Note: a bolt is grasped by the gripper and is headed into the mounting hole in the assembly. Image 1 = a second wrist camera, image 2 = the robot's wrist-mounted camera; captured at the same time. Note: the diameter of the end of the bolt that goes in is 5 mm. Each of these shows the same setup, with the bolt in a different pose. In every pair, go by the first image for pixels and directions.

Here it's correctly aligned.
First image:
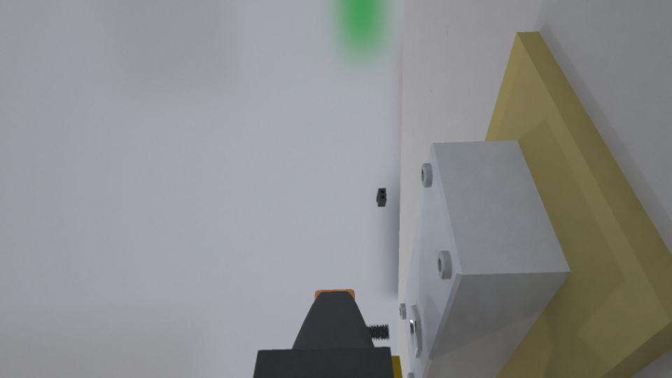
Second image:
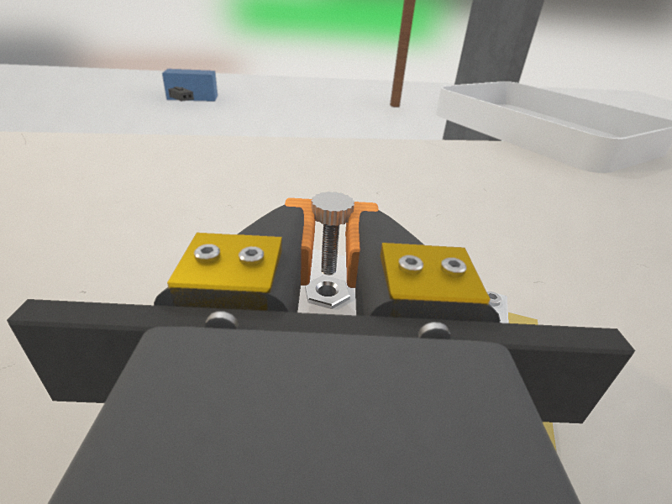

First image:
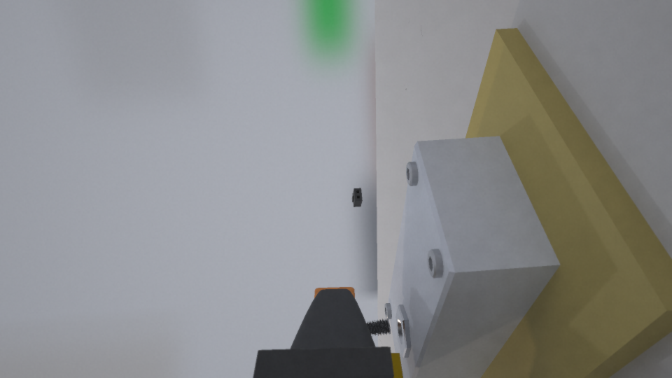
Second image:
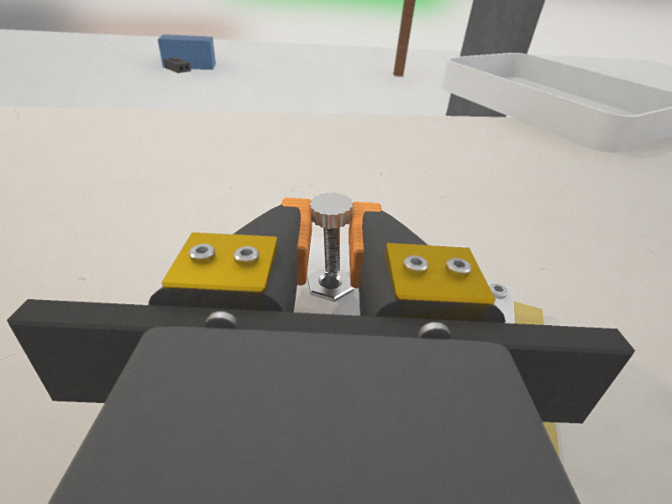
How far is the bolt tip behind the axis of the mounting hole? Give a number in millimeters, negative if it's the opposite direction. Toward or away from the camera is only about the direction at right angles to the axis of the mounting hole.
0.9

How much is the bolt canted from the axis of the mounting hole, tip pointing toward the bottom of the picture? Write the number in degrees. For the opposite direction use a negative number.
-3

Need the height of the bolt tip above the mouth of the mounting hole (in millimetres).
3.0 mm

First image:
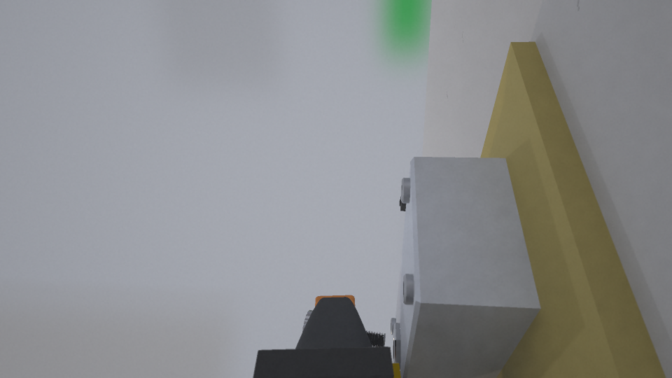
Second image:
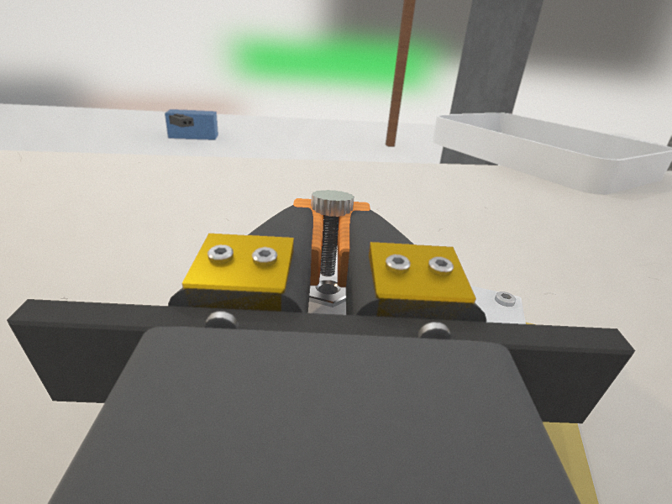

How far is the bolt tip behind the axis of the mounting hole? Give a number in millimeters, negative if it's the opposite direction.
2.7

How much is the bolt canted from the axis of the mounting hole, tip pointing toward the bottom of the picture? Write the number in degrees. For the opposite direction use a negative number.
5

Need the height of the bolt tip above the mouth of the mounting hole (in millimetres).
2.5 mm

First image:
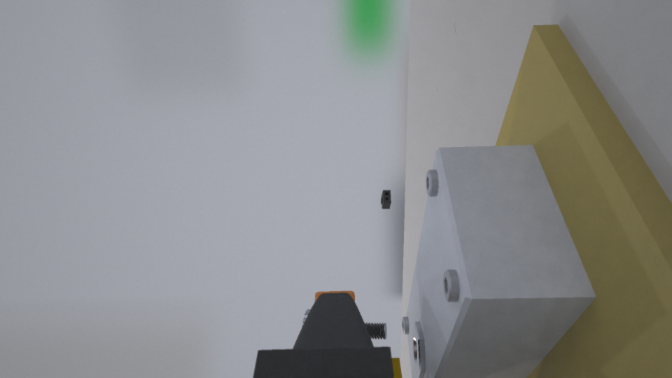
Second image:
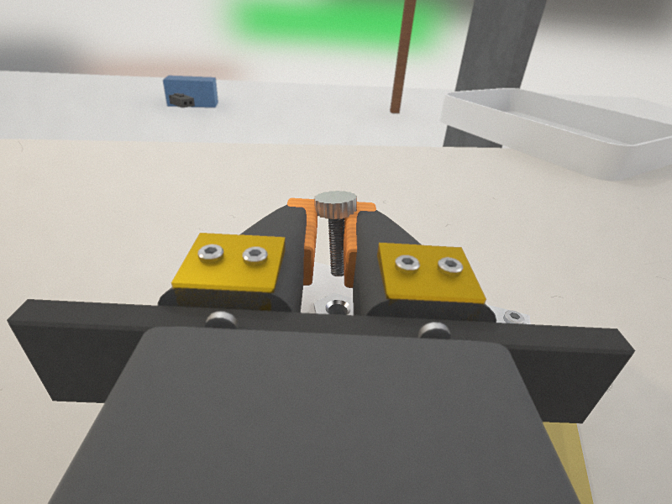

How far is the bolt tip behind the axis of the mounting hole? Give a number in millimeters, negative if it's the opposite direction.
5.0

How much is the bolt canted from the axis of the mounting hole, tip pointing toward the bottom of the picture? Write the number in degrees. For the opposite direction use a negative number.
2

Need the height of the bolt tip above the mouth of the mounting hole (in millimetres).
7.6 mm
